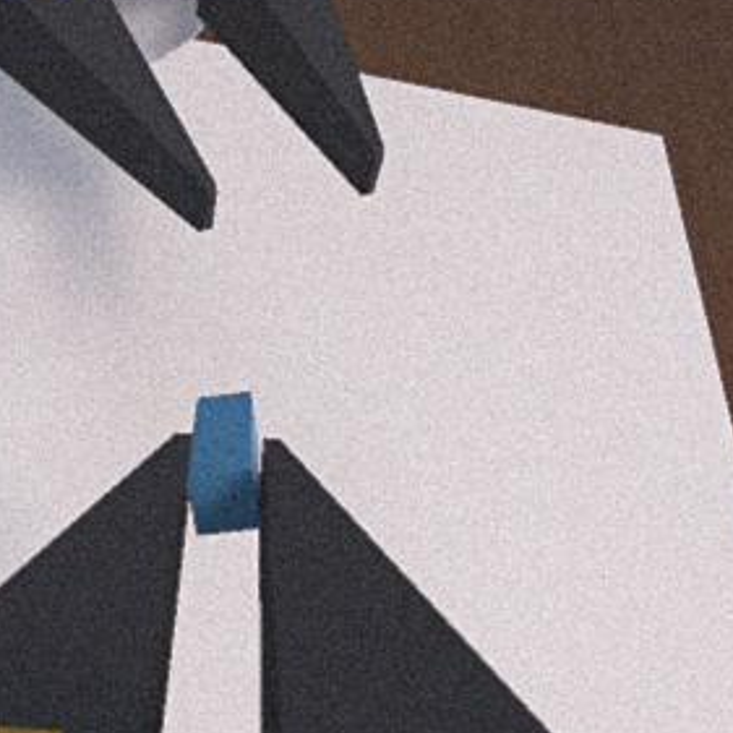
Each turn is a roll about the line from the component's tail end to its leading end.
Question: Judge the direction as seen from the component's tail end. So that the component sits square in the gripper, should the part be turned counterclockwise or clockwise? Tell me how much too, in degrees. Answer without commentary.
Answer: Clockwise, 11°

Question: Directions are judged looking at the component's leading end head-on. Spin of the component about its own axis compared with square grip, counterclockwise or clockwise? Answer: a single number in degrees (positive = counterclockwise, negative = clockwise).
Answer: -11

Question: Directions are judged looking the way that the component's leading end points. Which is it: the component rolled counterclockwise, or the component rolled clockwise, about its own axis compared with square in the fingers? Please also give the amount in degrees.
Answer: Counterclockwise, 11°
